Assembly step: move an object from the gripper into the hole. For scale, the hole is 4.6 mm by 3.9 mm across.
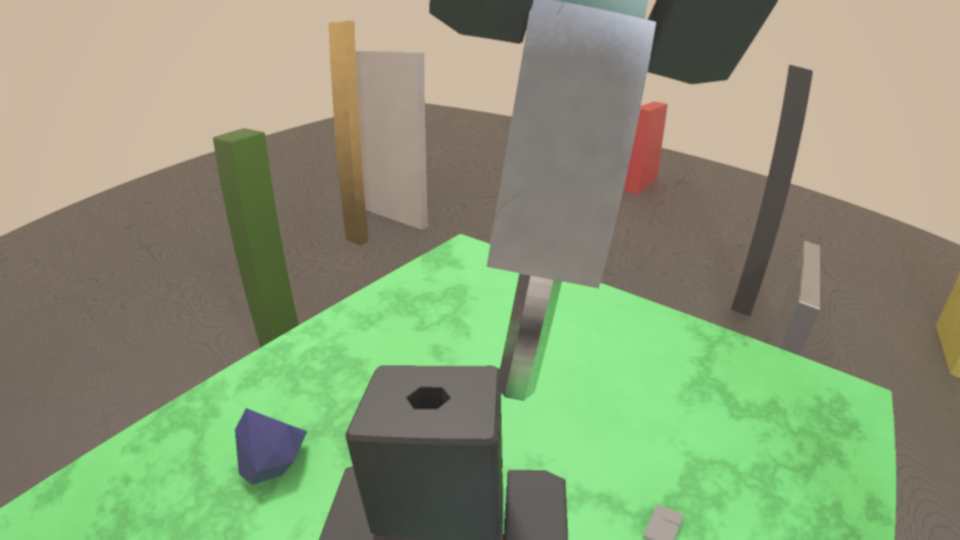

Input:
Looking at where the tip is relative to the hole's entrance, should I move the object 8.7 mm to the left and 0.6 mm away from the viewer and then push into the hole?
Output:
No. Tilt the object's rear end 11 deg to the left, pivoting on its tip. Roll it 4 deg anticlockwise, as seen from its rear end. Then make that move, and push it straight in.
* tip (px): (515, 390)
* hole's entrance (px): (428, 397)
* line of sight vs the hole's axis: 56 deg
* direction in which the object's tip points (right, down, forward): [-0.16, 0.92, 0.35]
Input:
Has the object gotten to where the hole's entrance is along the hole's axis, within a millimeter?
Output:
yes
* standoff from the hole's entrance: 0.7 mm
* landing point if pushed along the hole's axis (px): (515, 395)
